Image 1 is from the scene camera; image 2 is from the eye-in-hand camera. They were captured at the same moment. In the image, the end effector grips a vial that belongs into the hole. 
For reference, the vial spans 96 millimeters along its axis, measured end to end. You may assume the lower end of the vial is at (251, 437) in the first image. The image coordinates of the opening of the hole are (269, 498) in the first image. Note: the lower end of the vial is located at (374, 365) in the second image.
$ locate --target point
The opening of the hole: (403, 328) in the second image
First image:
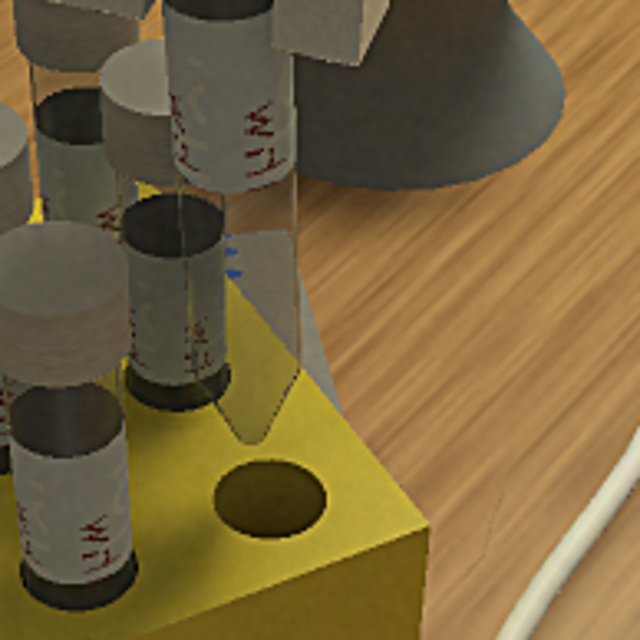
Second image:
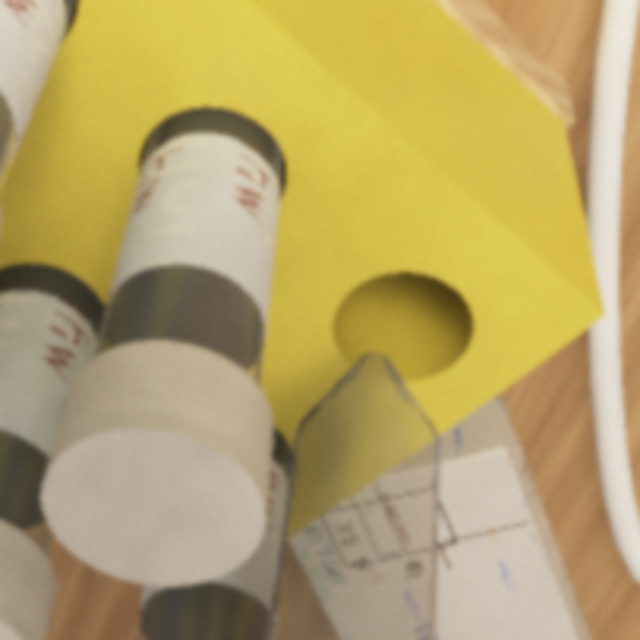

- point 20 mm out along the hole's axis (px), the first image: (271, 396)
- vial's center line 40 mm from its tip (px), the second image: (351, 633)
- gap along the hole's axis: 9.5 mm
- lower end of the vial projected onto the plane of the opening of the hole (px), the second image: (374, 314)
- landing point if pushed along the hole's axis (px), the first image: (251, 484)

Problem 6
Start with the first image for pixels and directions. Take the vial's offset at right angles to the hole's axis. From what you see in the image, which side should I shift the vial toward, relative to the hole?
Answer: The right

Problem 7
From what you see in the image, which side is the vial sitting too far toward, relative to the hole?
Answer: The left

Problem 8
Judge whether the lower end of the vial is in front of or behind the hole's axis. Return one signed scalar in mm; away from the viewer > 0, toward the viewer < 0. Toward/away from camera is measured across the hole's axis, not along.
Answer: 3.0

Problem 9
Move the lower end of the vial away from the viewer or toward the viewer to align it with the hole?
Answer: toward

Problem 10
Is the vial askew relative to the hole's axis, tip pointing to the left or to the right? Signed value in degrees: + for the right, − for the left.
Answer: 3

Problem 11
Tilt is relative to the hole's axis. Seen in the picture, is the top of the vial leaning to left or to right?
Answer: left

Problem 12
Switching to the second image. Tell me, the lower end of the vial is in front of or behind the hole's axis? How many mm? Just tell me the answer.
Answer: in front, 2.2 mm

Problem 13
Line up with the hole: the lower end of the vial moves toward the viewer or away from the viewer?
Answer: away
